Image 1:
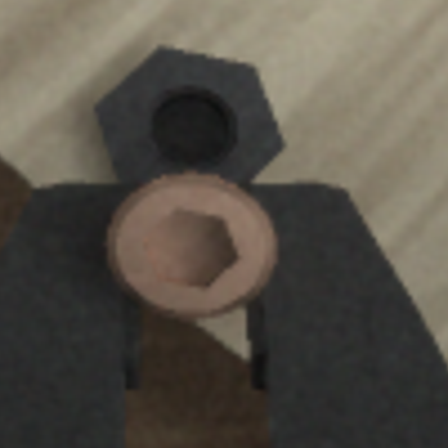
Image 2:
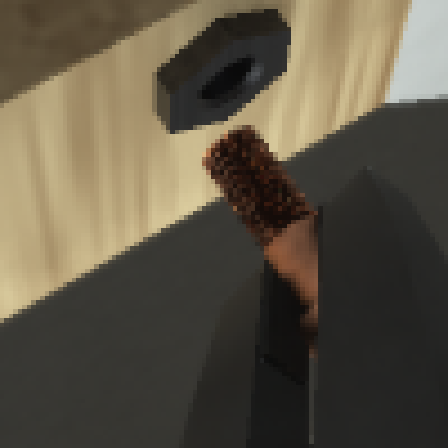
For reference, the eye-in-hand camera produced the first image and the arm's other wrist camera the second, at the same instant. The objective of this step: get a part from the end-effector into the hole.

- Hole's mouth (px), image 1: (189, 129)
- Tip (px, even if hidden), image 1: (192, 224)
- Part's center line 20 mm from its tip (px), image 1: (191, 244)
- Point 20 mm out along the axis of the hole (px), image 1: (189, 121)
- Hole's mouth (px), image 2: (230, 82)
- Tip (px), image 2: (228, 146)
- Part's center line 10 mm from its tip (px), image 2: (290, 233)
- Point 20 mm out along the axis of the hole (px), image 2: (349, 246)
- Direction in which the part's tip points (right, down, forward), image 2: [-0.56, -0.76, 0.33]
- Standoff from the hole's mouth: 0.80 cm
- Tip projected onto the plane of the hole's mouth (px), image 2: (181, 80)
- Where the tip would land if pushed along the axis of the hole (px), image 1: (192, 220)

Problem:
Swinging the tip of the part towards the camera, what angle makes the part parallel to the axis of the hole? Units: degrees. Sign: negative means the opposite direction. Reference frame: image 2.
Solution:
1

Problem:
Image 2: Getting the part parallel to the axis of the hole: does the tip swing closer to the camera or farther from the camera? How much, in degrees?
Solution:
Closer, 1°

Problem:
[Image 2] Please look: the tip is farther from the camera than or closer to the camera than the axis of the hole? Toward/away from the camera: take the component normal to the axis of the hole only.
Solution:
Closer

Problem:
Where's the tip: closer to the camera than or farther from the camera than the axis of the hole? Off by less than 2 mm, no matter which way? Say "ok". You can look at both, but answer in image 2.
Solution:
Closer

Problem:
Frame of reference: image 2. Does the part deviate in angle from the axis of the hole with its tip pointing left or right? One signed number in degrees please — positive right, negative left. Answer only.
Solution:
0
